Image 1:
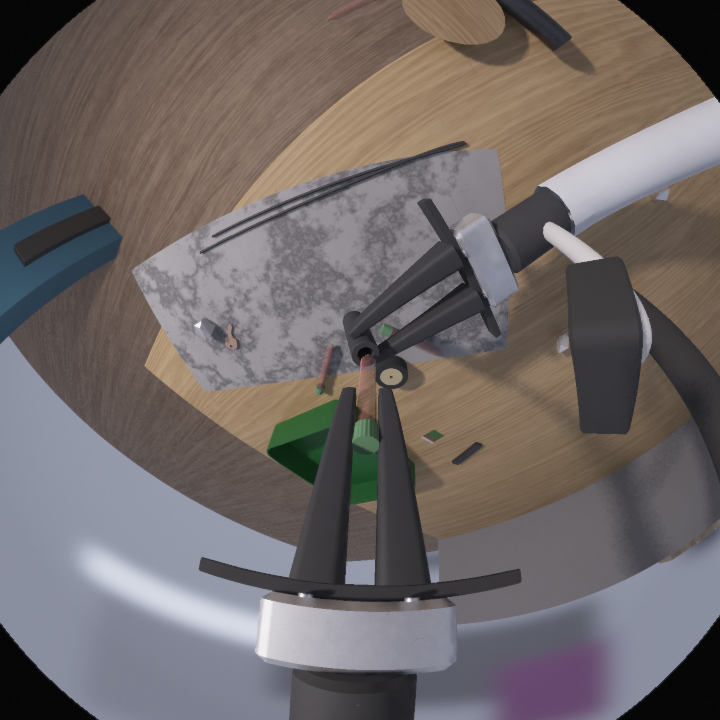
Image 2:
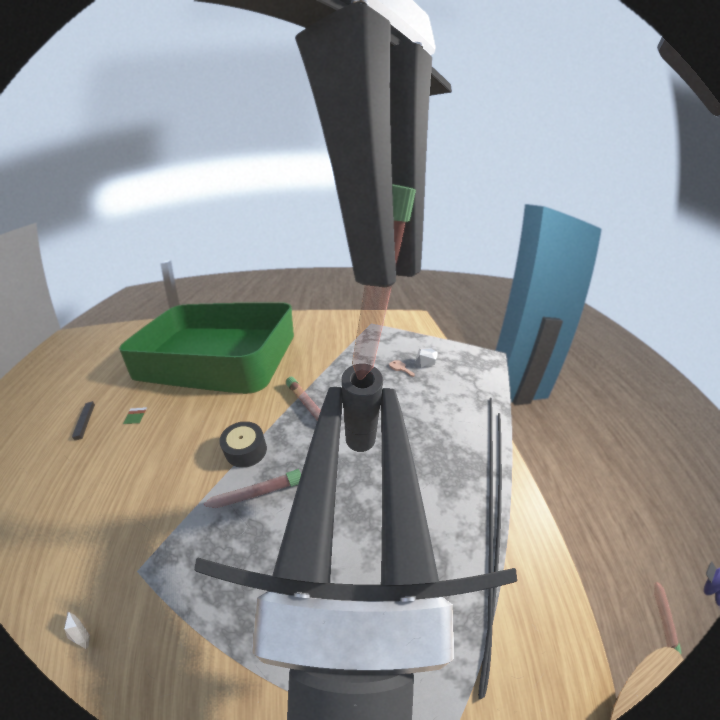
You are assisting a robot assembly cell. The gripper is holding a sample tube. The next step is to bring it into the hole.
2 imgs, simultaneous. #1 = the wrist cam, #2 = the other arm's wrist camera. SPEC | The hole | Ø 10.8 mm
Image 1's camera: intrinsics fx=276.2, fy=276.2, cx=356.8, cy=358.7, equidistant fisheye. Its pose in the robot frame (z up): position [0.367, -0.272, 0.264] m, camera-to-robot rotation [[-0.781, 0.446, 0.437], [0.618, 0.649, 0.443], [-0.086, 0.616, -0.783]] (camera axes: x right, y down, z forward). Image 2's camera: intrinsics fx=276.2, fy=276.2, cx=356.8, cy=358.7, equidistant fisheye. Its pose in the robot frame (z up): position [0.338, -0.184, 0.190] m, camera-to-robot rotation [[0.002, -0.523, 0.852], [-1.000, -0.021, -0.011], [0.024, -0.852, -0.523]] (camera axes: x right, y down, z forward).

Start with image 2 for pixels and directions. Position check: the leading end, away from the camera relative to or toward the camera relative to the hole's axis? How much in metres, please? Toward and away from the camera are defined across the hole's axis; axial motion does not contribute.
toward, 0.001 m

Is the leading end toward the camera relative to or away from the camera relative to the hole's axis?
toward

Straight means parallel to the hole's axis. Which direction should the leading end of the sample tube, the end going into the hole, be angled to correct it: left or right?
right

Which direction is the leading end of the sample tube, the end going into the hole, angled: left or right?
left

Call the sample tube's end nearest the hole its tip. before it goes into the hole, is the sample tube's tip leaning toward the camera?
yes

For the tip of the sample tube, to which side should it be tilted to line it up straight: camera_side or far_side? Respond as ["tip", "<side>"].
["tip", "far_side"]

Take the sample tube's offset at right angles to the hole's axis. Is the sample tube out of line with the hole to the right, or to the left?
left

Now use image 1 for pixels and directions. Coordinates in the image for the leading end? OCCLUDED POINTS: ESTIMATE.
[368, 355]

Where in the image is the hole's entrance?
[365, 354]

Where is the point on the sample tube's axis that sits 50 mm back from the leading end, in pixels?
[367, 400]

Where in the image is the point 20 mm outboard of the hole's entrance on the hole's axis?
[371, 370]

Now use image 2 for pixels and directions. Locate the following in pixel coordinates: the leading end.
[360, 378]

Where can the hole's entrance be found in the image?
[362, 378]

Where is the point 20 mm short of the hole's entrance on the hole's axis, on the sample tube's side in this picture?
[363, 347]

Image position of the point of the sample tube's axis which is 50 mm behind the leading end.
[380, 274]

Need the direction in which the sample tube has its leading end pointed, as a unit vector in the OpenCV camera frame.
[-0.14, 0.77, 0.63]

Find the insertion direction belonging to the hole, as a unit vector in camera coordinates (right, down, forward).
[0.00, 0.68, 0.73]

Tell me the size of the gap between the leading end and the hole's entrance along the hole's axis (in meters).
0.002 m

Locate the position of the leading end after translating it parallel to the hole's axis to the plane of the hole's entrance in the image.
[360, 380]

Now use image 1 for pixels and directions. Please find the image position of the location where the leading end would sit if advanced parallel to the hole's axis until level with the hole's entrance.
[367, 354]
